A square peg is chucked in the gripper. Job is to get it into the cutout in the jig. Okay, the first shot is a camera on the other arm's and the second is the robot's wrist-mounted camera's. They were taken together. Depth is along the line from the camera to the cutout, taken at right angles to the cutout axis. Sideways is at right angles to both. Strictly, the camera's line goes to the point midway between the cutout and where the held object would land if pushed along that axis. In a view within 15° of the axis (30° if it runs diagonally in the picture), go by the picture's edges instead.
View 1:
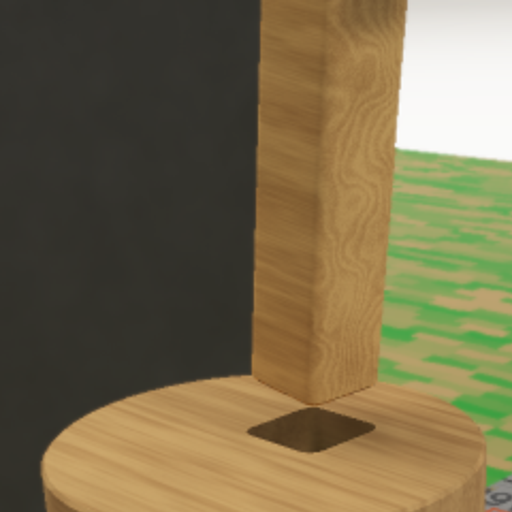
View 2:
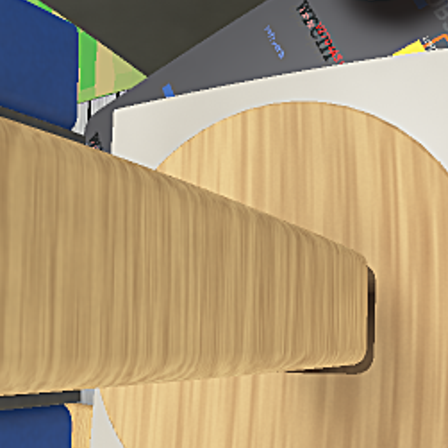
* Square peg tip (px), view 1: [314, 381]
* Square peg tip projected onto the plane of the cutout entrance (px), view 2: [332, 315]
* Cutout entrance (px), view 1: [311, 429]
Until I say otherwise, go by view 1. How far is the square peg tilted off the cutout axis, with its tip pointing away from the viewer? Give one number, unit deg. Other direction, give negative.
5
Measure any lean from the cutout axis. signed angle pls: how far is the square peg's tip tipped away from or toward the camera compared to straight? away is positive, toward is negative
+5°
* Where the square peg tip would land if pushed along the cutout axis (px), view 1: [315, 426]
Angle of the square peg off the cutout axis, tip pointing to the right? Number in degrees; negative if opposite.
-5
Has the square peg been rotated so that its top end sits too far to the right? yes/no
yes
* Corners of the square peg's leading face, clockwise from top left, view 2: [271, 258], [363, 255], [362, 359], [269, 356]
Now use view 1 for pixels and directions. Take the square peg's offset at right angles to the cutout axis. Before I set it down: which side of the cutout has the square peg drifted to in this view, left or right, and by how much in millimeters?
Right, 1.2 millimeters
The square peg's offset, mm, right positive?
1.2 mm
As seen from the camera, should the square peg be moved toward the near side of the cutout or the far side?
near
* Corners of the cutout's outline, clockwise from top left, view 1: [239, 431], [311, 405], [383, 426], [311, 455]
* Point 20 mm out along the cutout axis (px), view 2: [294, 304]
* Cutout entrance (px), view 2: [323, 318]
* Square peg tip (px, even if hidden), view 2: [316, 307]
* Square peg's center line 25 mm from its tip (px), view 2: [274, 301]
